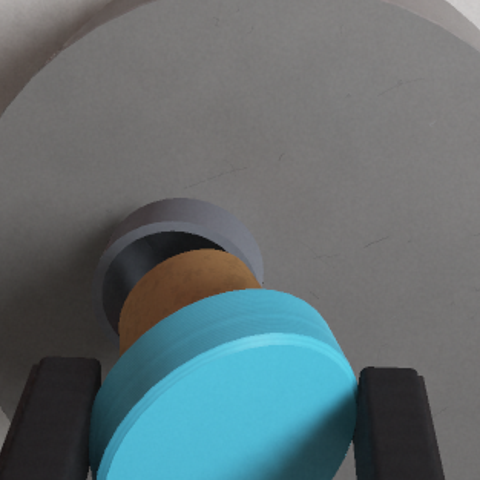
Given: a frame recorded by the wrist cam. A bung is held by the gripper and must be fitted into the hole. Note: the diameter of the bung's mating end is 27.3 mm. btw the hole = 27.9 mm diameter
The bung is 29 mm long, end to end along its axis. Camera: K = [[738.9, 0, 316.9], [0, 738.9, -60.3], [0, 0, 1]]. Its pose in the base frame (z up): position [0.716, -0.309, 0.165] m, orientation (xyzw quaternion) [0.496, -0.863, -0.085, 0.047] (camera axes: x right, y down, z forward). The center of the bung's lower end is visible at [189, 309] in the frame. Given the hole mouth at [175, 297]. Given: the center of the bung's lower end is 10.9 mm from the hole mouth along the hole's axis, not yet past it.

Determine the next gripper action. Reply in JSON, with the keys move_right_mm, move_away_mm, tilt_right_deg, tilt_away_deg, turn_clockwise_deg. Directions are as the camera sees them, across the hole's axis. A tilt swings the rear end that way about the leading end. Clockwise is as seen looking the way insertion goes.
{"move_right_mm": -3.0, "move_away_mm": 6.9, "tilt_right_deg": -23, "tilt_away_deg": 1, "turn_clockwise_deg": 0}

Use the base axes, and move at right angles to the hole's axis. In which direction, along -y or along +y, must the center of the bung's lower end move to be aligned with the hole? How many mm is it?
+y, 7.0 mm

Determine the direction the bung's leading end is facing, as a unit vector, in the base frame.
[0.27, 0.29, -0.92]

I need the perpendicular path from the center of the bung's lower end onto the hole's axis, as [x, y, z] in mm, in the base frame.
[-2.7, 7.0, 0.0]

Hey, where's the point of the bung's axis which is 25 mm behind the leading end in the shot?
[230, 432]

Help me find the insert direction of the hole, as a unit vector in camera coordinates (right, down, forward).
[0.00, -0.19, 0.98]

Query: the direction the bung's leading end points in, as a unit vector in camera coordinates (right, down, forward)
[-0.39, -0.26, 0.88]

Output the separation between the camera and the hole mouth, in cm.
15.7 cm

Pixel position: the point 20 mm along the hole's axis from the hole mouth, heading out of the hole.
[152, 380]

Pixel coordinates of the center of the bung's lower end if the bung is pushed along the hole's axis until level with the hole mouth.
[199, 270]

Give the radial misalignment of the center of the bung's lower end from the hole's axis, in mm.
7.5 mm
